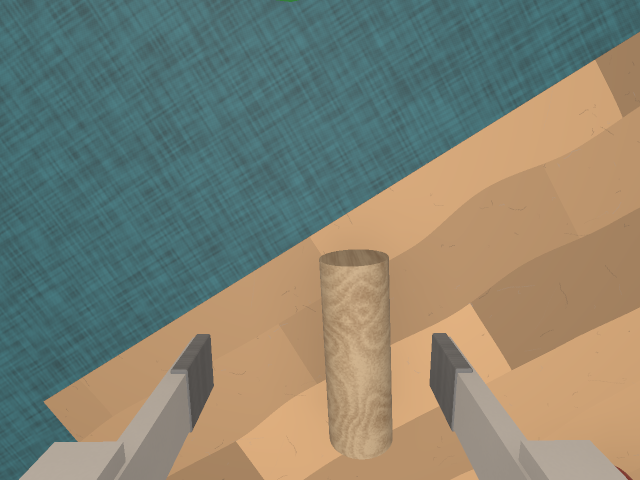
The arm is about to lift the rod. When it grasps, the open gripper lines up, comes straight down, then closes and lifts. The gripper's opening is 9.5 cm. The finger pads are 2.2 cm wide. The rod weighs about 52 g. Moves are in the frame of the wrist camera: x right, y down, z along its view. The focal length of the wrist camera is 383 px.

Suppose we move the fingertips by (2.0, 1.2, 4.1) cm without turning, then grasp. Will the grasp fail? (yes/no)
no

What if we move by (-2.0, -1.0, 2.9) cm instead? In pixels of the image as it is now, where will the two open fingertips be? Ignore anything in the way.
(189, 323) and (375, 323)

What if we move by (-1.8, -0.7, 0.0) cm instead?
(172, 343) and (390, 342)

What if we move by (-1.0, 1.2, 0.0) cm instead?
(190, 388) and (408, 387)

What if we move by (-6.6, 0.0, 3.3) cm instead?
(103, 340) and (285, 340)

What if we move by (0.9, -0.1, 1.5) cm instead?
(240, 348) and (440, 348)

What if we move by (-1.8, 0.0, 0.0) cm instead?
(172, 360) and (390, 359)

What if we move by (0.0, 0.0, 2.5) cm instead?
(226, 344) and (416, 344)
